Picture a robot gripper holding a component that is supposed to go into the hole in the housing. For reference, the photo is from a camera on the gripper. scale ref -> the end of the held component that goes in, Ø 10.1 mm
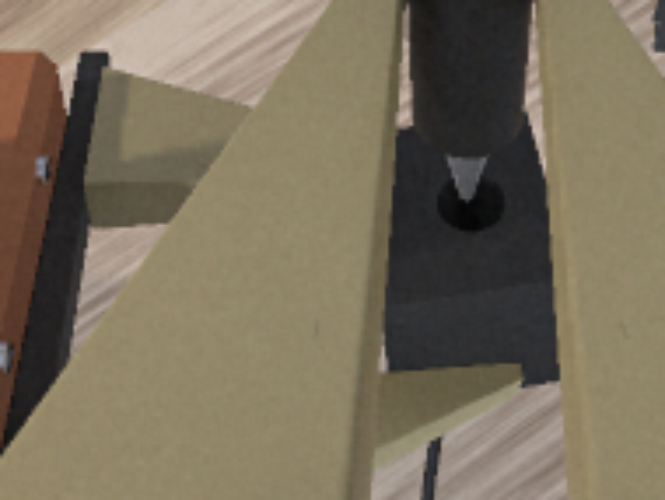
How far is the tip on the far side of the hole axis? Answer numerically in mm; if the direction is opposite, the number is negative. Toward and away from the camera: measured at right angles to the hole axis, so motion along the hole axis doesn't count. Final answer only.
-3.1
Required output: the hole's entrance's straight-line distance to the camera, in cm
16.0 cm
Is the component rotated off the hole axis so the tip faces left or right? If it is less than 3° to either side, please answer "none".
none
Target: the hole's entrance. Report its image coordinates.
x=471, y=201
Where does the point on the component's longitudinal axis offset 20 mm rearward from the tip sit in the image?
x=467, y=118
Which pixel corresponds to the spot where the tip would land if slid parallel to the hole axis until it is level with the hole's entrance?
x=466, y=217
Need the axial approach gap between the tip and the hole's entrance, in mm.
6.6
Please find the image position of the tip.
x=466, y=195
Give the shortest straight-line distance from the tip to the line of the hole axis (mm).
3.2
